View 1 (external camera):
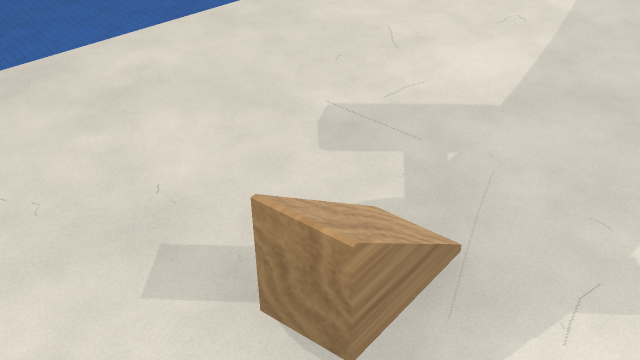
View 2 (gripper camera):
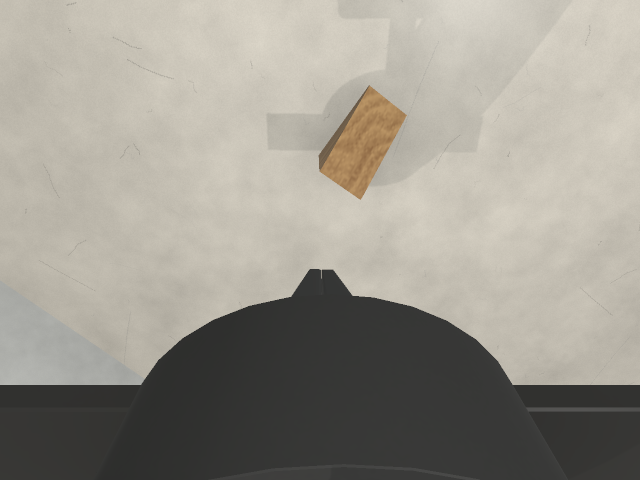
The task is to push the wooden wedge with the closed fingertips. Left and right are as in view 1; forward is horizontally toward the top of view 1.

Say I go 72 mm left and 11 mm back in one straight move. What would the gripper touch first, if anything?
Nothing
